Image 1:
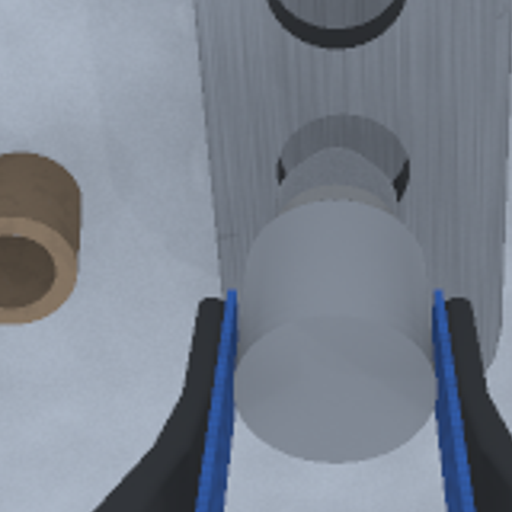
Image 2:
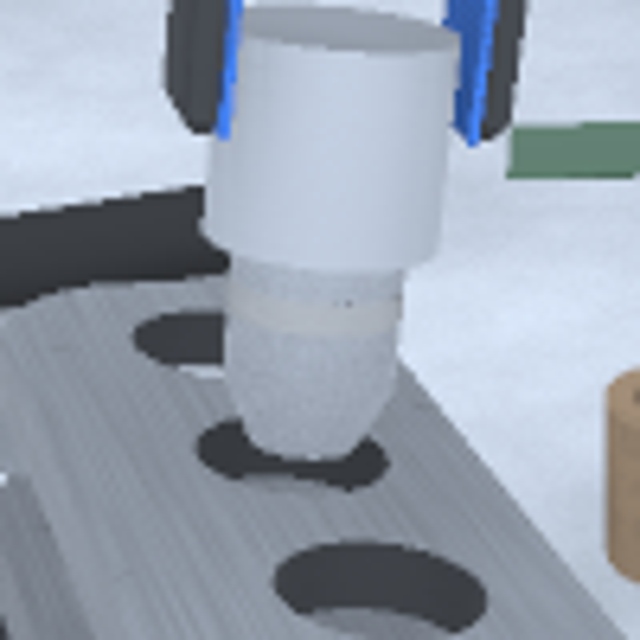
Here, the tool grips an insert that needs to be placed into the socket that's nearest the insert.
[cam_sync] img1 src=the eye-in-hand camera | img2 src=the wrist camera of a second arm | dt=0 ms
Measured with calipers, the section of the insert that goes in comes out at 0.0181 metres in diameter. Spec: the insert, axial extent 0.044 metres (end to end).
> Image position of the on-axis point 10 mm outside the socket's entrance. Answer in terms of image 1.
(343, 208)
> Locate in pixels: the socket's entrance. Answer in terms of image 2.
(292, 453)
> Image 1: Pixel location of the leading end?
(336, 177)
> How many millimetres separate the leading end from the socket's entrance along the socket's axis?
1.5 mm
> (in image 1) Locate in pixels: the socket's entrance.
(343, 172)
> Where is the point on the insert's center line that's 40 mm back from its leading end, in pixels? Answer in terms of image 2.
(336, 67)
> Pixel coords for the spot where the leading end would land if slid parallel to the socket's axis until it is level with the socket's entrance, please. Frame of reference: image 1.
(336, 172)
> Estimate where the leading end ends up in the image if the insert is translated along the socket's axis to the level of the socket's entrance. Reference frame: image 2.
(301, 453)
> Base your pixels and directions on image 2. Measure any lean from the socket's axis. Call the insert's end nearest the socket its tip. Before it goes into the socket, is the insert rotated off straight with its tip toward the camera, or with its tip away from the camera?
It's rotated with its tip toward the camera.
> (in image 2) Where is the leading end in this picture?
(302, 440)
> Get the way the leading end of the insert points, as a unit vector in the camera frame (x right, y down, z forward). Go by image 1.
[0.01, -0.49, 0.87]
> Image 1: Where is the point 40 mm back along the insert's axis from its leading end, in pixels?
(335, 367)
